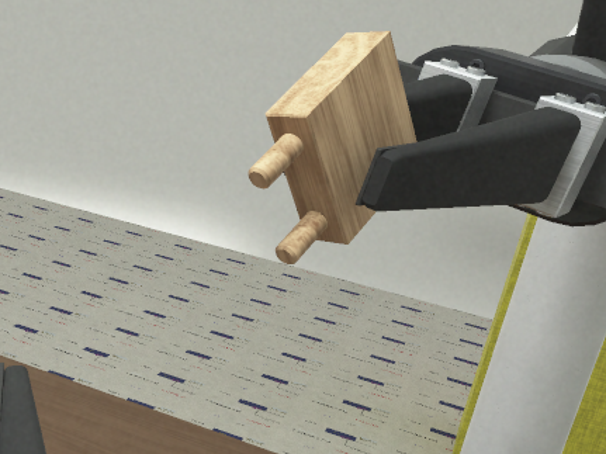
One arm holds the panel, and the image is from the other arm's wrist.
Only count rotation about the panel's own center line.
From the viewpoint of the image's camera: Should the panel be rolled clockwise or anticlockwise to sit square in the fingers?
Clockwise
